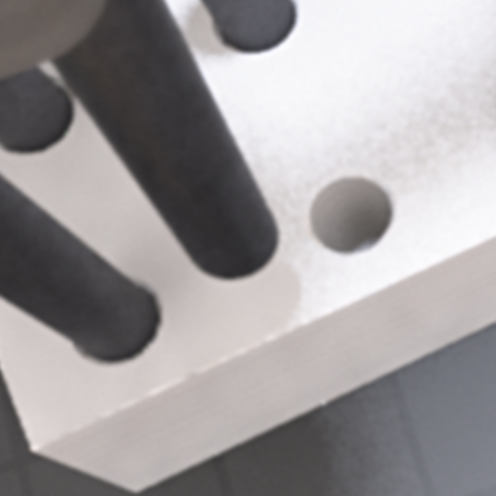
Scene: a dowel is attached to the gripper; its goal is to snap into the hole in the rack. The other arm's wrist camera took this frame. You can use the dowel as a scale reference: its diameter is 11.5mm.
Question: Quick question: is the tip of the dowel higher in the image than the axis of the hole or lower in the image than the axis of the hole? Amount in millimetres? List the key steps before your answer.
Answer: Tip at [235, 242], hole at [349, 212]
Gap along the axis ≈ 15.8 mm
Pushed straight in, it lands at [276, 288]
Its miss has a component of 75.6 px down in the image
Scale that way ≈ 6.61 px/mm
Offset = 75.6 / 6.61 = 11.4 mm
Final answer: lower, 11.4 mm
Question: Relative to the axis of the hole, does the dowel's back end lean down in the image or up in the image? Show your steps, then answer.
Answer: Tip at [235, 242]
30 mm back along its center line: [152, 104]
If it were straight, that would be at [125, 120]
The difference has a component of 16.6 px up in the image
At about 9.14 px/mm, that's 16.6 / 9.14 = 1.8 mm
Its back end leans asin(1.8 / 30) = 3° that way, so its tip points down in the image
Final answer: up
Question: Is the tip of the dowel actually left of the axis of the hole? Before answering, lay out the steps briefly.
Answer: Tip at [235, 242], hole at [349, 212]
Gap along the axis ≈ 15.8 mm
Pushed straight in, it lands at [276, 288]
Its miss has a component of 67.8 px left
Scale that way ≈ 7.03 px/mm
Offset = 67.8 / 7.03 = 9.6 mm
Final answer: yes
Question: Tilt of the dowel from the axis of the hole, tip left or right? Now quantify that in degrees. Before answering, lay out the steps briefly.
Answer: Tip at [235, 242]
30 mm back along its center line: [152, 104]
If it were straight, that would be at [125, 120]
The difference has a component of 24.7 px right
At about 9.96 px/mm, that's 24.7 / 9.96 = 2.5 mm
Its back end leans asin(2.5 / 30) = 5° that way, so its tip points left
Final answer: left, 5 deg
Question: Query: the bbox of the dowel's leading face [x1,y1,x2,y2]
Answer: [197, 209, 273, 276]
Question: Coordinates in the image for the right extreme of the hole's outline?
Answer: [391, 212]
